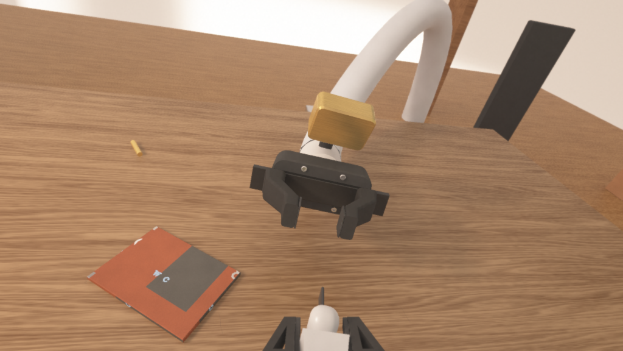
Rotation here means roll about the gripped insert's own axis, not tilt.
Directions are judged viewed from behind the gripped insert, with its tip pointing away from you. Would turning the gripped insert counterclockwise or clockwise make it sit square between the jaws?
Counterclockwise
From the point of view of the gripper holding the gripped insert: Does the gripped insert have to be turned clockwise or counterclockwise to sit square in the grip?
Counterclockwise
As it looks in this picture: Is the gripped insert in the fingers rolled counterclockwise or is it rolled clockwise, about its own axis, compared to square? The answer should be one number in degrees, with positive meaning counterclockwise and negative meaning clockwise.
-10.0
